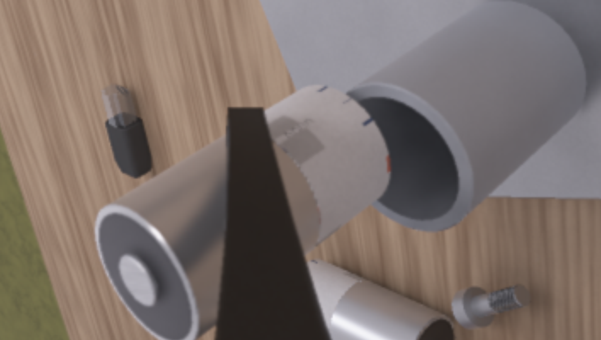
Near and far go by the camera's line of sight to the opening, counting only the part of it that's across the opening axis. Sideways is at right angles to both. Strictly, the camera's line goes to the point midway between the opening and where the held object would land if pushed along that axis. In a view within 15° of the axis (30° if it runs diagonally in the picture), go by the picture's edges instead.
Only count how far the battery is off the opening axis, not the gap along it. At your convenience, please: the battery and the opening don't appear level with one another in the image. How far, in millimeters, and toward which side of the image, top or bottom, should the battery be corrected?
Toward the bottom, 9 mm

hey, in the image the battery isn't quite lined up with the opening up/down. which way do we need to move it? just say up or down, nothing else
down

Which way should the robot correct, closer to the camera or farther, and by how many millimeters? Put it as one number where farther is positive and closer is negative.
-5 mm
